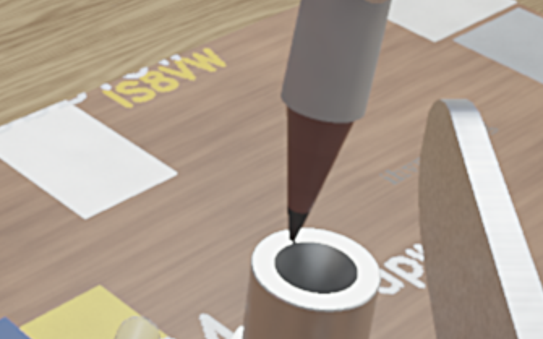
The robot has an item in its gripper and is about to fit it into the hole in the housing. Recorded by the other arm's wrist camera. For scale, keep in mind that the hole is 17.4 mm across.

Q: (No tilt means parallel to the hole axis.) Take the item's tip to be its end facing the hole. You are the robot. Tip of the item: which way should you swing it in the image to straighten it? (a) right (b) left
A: a

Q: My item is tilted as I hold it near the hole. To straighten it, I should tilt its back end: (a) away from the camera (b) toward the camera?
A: b

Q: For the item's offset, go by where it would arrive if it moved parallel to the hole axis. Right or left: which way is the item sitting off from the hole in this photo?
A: left

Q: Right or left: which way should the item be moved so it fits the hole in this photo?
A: right

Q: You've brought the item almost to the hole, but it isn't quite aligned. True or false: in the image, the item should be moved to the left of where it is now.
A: False

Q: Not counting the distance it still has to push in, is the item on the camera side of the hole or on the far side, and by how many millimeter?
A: On the camera side, 4.5 mm.

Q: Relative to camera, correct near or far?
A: Far
